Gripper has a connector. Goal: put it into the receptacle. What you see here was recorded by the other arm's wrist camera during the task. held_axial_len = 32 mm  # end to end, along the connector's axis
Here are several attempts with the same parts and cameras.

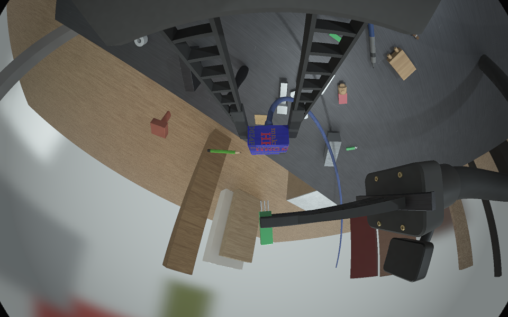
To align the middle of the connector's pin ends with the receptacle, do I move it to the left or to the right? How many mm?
4 mm right

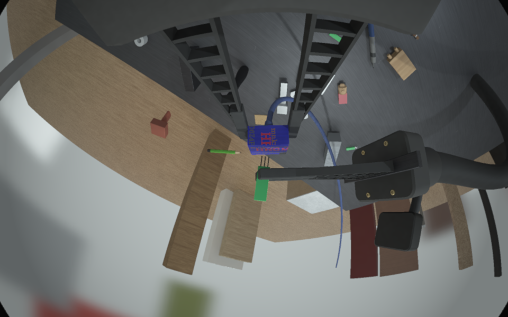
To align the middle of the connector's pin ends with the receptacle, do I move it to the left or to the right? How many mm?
3 mm right

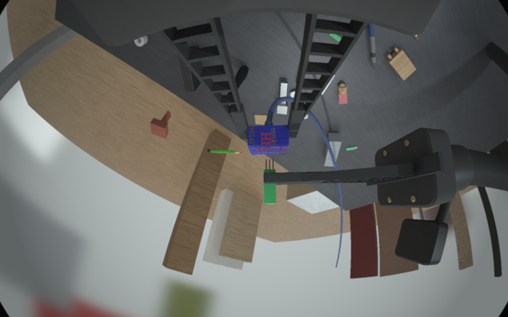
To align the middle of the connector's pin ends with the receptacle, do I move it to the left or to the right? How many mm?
0 mm

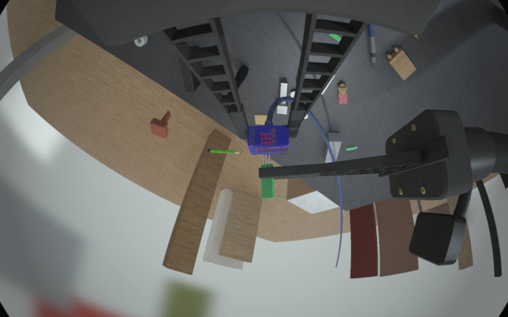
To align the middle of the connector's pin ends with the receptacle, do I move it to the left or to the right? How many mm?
2 mm right

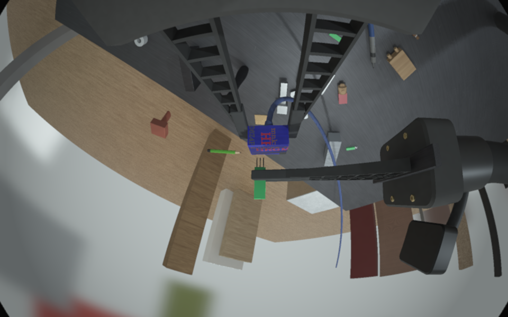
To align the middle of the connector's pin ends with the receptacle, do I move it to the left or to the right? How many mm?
7 mm right
